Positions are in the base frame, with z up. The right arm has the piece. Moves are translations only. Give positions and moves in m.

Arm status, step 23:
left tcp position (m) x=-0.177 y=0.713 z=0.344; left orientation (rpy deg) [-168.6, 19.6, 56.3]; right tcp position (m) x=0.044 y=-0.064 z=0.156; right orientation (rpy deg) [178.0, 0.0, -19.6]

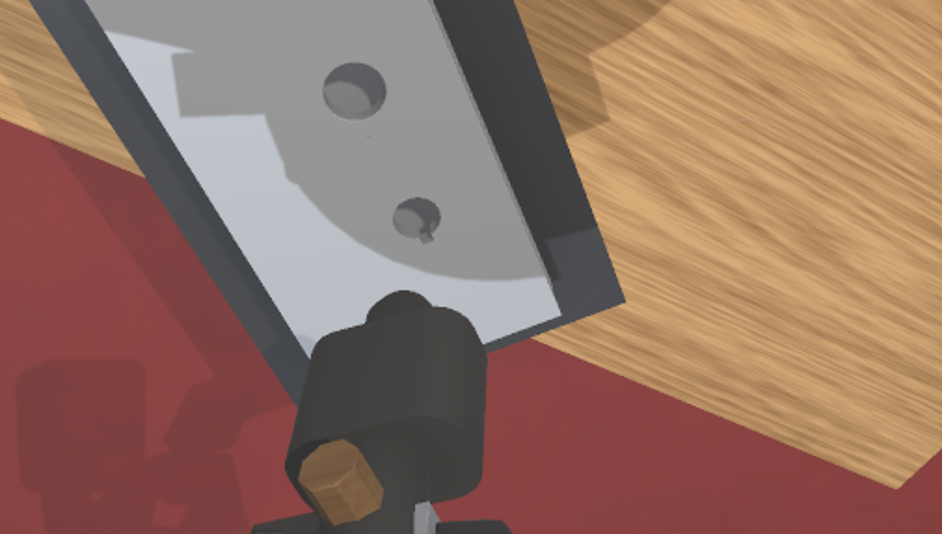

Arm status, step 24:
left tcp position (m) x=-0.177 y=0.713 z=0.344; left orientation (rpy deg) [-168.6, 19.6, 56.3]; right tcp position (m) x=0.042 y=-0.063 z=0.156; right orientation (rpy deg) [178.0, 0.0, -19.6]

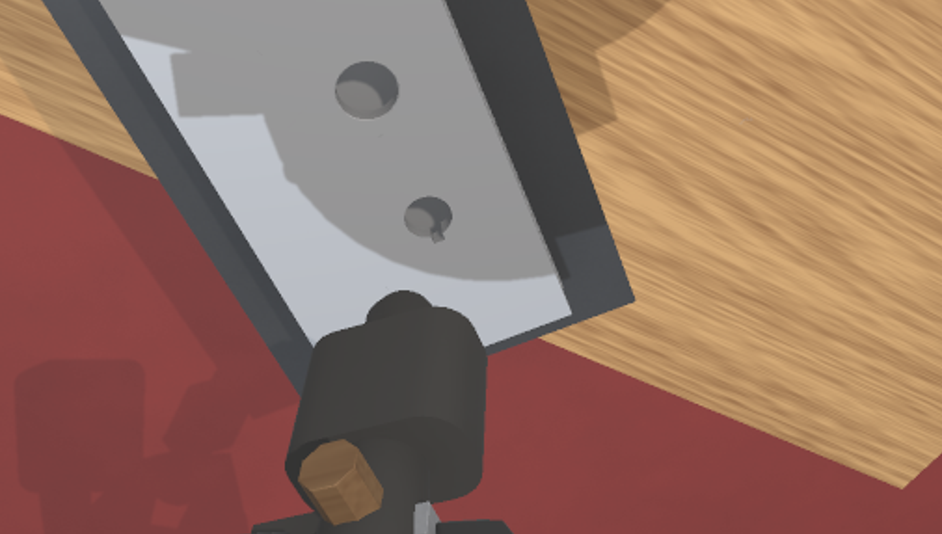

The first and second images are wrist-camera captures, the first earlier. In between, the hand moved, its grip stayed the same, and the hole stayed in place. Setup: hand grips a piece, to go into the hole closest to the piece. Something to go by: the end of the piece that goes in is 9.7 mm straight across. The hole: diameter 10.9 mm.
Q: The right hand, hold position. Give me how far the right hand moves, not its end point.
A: x=0.000 y=0.000 z=0.000
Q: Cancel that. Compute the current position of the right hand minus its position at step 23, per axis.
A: x=-0.002 y=0.001 z=0.000
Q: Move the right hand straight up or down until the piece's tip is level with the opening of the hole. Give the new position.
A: x=0.042 y=-0.063 z=0.096
